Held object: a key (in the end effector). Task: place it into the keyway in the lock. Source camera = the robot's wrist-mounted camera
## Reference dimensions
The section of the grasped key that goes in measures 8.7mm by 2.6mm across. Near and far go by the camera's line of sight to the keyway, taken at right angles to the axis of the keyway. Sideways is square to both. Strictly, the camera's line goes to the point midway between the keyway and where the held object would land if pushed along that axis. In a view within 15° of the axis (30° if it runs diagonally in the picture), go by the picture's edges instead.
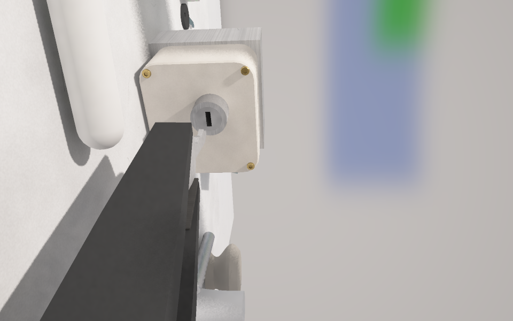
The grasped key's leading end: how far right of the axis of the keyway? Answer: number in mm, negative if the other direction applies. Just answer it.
0
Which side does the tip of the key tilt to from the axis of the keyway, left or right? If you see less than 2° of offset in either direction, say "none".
Right
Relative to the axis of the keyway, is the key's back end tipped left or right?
Left
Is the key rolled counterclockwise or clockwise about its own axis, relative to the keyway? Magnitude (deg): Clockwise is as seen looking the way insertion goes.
Clockwise, 3.1°
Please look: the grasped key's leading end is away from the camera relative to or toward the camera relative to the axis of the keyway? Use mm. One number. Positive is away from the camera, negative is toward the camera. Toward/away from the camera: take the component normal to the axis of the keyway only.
6
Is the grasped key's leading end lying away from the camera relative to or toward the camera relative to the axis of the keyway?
Away
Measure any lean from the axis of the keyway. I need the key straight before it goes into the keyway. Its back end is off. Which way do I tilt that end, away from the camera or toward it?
Away from the camera.
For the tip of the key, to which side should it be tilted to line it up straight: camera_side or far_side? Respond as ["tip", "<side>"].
["tip", "camera_side"]
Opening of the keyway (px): (208, 119)
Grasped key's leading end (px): (203, 132)
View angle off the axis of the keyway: 26.9°
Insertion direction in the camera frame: [0.04, -0.52, 0.85]
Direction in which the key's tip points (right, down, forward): [0.11, -0.44, 0.89]
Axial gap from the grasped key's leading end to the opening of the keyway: 6 mm
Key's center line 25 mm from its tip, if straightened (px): (196, 155)
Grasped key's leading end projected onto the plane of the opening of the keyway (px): (205, 127)
